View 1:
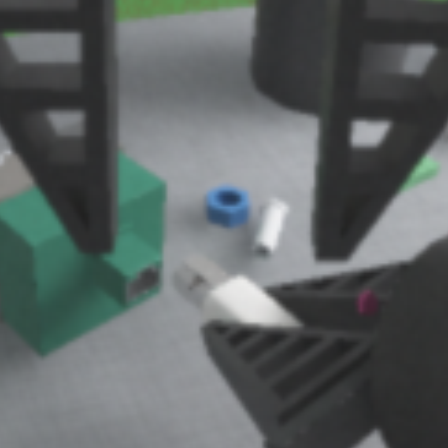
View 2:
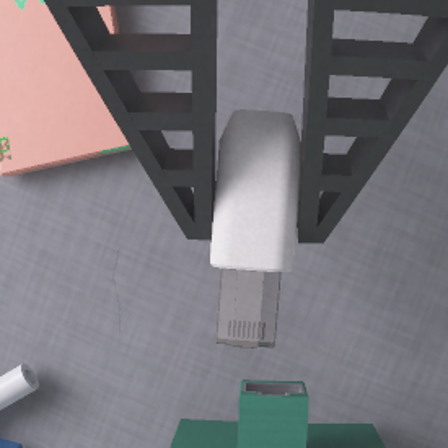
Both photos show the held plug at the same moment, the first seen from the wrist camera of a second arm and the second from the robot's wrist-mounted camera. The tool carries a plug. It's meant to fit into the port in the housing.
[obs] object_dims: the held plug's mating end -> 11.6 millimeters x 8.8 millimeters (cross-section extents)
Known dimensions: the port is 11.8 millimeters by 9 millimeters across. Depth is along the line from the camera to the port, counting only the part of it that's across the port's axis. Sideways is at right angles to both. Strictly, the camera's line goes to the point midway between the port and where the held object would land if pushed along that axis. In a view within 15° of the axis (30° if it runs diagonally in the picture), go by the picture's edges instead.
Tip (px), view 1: (187, 270)
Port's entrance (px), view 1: (144, 283)
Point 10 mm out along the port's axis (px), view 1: (166, 300)
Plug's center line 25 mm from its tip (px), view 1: (245, 318)
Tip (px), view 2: (245, 343)
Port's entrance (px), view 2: (273, 388)
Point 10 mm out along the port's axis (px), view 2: (275, 343)
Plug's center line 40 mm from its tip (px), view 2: (260, 143)
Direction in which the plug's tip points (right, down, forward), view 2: [-0.08, 1.00, -0.03]
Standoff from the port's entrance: 11.6 mm
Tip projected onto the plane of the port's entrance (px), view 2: (243, 398)
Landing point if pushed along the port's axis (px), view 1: (161, 251)
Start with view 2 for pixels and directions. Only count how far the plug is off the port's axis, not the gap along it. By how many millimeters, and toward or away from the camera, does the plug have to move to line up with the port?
9.5 mm away from the camera.
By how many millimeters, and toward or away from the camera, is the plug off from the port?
9.5 mm toward the camera.
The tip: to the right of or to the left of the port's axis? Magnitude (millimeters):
Left, 6.1 mm
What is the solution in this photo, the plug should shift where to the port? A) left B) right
B
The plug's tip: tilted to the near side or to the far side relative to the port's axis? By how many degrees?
Near side, 1°
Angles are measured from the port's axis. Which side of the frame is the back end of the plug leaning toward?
Right
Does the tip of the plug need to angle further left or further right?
Further right
